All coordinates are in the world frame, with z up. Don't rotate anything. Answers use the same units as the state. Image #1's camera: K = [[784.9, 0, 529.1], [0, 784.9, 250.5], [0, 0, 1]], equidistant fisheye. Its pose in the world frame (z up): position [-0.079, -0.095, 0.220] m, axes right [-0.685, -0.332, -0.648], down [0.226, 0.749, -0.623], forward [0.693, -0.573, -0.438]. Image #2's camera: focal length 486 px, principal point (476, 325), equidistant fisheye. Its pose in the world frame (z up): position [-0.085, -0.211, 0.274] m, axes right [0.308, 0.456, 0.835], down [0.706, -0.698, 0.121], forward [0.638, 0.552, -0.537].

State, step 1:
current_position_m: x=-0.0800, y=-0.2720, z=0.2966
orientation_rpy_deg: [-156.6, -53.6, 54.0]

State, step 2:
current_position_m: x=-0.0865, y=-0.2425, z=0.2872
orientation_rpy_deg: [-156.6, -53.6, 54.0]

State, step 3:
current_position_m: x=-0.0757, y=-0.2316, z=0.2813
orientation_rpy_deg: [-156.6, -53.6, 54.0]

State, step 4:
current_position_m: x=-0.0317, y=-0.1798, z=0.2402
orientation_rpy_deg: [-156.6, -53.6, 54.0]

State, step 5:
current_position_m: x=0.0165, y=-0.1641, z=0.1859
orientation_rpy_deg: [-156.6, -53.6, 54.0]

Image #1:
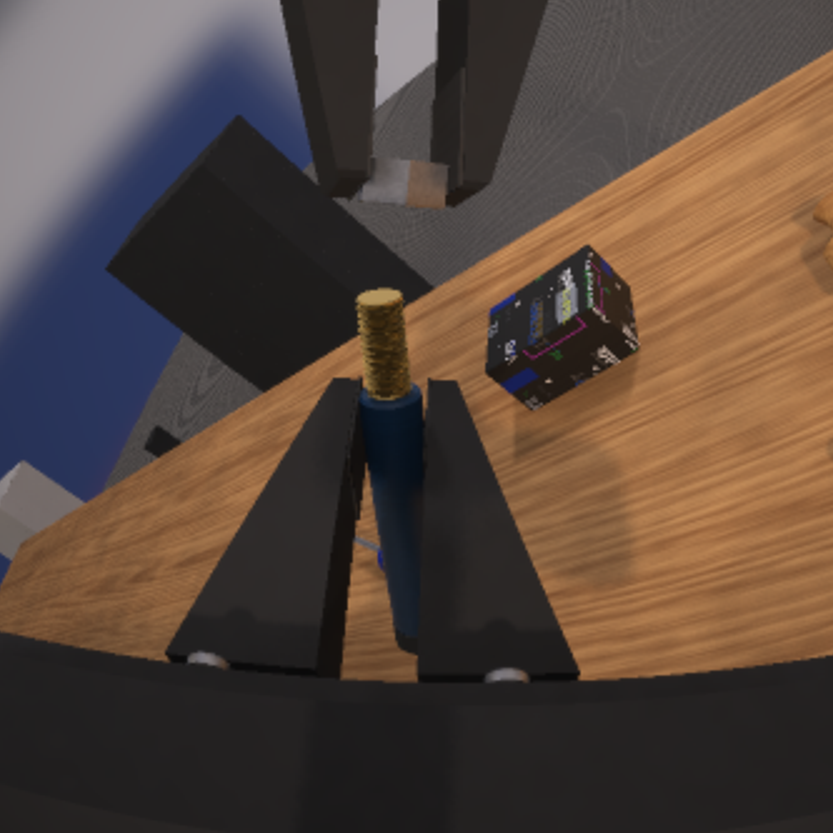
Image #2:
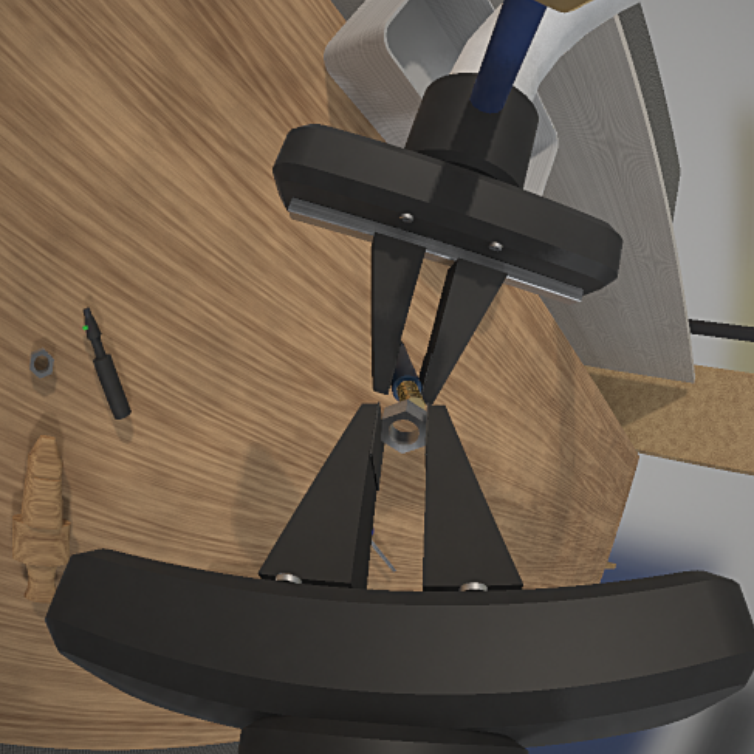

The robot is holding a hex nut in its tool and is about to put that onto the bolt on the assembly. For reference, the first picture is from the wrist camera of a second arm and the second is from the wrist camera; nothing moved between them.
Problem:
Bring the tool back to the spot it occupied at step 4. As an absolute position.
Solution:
x=-0.0317, y=-0.1798, z=0.2402

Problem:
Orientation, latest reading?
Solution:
[-156.6, -53.6, 54.0]
